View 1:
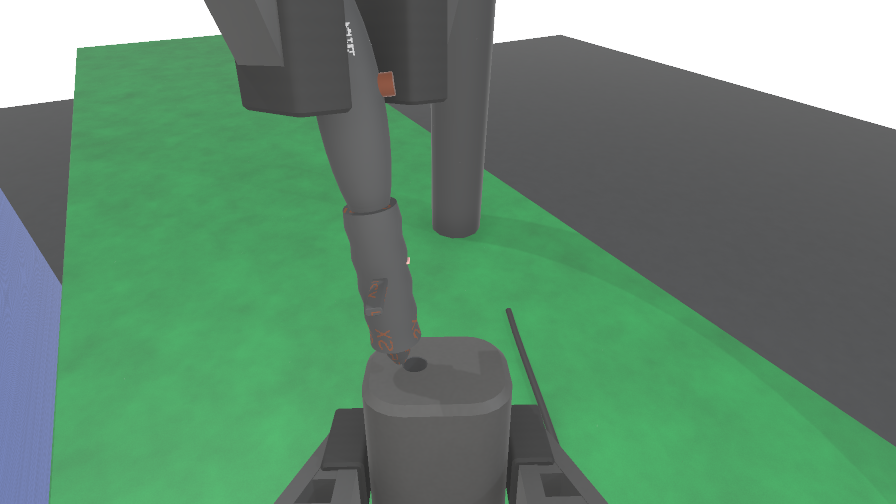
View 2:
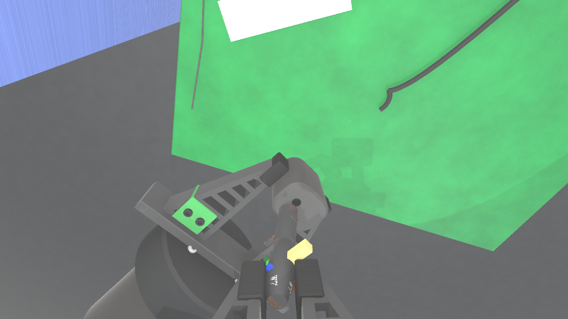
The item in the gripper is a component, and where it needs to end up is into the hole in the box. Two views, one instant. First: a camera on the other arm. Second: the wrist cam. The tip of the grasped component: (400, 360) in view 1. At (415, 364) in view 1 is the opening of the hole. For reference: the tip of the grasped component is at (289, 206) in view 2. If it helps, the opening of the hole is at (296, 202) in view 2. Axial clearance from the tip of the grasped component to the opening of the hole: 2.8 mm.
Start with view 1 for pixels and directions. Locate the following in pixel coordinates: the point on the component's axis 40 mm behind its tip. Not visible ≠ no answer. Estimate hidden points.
(353, 122)

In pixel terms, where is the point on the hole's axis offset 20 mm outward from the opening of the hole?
(411, 262)

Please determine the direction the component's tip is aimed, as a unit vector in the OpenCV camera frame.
[0.11, 0.89, 0.43]

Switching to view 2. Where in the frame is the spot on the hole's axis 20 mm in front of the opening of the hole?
(299, 228)

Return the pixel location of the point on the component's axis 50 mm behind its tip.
(278, 290)

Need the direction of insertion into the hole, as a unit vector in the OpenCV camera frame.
[-0.03, -0.40, 0.92]

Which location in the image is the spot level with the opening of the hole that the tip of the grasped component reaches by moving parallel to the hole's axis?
(288, 203)

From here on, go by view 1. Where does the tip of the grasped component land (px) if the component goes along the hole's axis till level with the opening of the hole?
(401, 373)

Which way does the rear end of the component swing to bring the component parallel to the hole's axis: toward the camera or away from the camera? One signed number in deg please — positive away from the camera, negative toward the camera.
2

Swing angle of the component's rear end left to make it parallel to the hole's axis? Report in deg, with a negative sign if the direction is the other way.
-7

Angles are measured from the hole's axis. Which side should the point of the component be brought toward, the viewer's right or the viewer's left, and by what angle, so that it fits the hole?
The viewer's left, 7°

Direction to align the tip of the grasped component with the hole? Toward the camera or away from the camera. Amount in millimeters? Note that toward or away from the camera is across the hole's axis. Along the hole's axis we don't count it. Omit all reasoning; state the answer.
away, 3 mm

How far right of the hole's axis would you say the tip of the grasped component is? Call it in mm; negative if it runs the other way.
-3

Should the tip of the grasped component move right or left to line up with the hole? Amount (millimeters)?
right, 3 mm

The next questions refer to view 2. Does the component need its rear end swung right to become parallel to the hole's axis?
yes

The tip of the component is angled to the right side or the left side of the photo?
It is angled to the right side.
